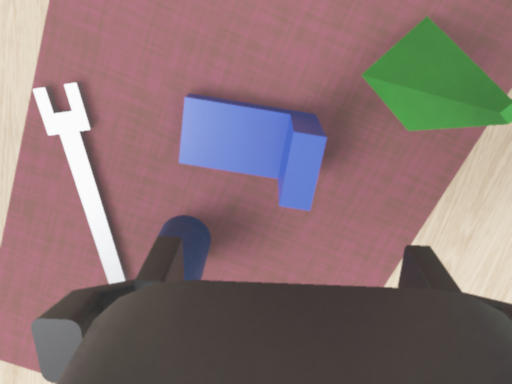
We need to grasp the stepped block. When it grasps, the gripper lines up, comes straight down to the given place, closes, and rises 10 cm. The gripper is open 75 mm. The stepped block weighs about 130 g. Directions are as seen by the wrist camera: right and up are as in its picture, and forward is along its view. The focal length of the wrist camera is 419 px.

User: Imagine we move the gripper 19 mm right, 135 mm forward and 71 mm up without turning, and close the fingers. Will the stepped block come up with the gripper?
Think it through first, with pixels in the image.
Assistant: Open fingertips: [247, 120] and [359, 123]
Their height above the table: 48 mm
Way in: clear.
The fingers overlap it by 21 mm from their tips.
Width at the pads: 21 mm
Once gripped, the pads press on it head-on.
Weight: about 130 g
Center of mass: [266, 146], 34 mm horizontally from the middle of where it's gripped
The pads can hold that.
Answer: Yes.
